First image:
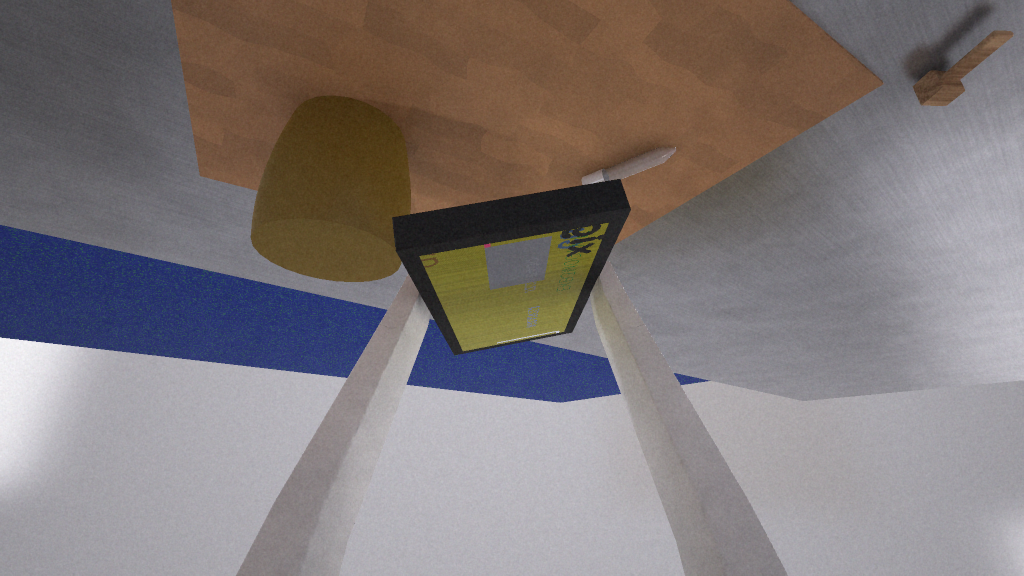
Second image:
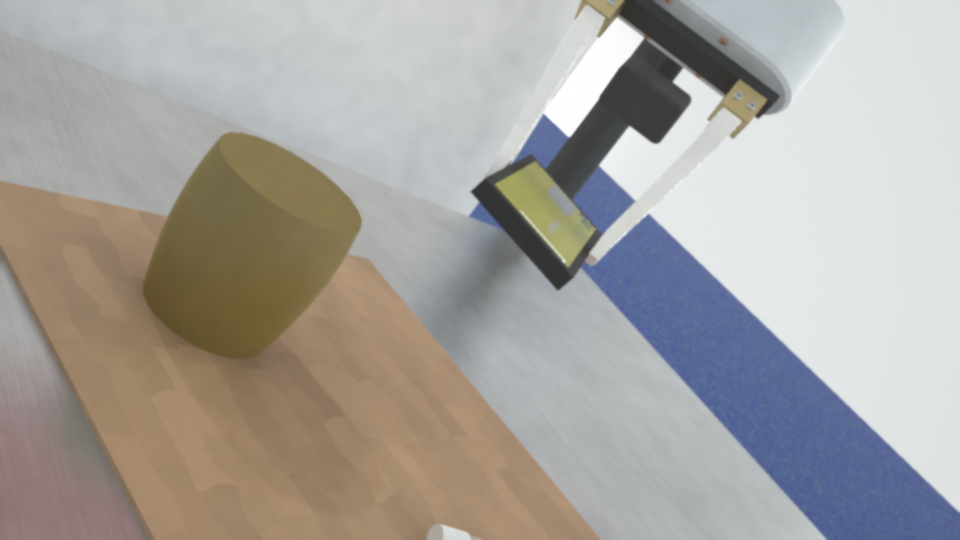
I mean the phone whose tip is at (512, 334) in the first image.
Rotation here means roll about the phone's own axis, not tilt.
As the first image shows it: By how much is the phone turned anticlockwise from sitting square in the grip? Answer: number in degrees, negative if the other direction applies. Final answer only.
+11
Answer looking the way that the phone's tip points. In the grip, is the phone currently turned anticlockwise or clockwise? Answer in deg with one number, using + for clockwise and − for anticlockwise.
-11
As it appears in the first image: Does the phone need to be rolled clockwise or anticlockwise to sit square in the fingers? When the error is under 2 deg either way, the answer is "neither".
Clockwise
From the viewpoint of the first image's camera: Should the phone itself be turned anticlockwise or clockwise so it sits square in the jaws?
Clockwise
